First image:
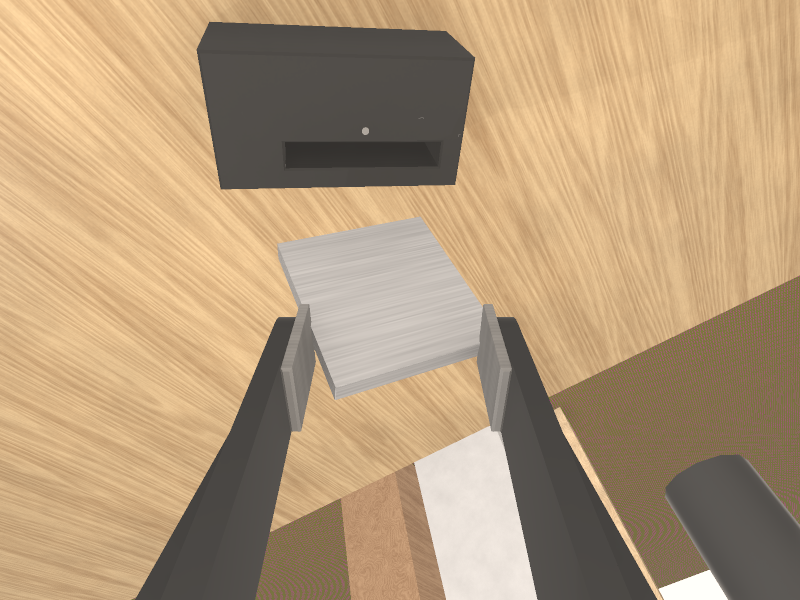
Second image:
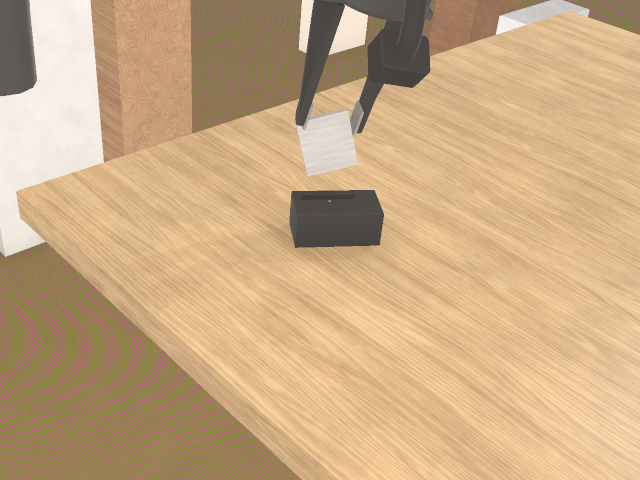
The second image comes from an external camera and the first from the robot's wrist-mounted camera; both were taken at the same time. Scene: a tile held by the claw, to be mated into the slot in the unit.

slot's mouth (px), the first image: (364, 155)
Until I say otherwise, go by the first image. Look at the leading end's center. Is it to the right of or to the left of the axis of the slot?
left
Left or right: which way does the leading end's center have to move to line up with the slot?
right
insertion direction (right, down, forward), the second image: [-0.08, 0.82, 0.57]
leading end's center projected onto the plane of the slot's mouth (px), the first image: (346, 210)
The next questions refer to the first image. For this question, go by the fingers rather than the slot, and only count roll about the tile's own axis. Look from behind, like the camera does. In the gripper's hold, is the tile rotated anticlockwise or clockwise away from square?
It's rotated clockwise by 7.3 degrees.
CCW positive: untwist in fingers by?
+7.3°
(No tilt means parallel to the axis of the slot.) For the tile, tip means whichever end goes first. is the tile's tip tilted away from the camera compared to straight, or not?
no
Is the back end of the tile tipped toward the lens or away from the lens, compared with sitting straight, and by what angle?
Away from the lens, 12.6°
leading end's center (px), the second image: (332, 169)
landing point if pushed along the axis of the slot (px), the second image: (330, 185)
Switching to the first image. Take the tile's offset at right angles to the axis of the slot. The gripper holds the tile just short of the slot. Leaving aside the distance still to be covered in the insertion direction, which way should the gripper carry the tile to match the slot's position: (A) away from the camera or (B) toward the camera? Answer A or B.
B
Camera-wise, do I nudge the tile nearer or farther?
nearer
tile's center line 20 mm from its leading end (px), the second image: (327, 146)
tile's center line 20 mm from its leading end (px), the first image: (378, 286)
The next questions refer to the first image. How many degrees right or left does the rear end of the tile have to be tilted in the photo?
11.4° left.
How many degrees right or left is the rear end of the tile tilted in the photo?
11.4° right.
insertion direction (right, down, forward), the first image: [-0.18, -0.65, 0.74]
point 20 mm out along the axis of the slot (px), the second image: (330, 174)
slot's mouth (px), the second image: (328, 196)
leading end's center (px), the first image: (351, 236)
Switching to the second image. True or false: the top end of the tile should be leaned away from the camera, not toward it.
False
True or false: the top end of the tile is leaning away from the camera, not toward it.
True
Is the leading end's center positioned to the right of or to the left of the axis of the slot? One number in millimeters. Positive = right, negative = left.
1
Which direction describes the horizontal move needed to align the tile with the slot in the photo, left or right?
Left
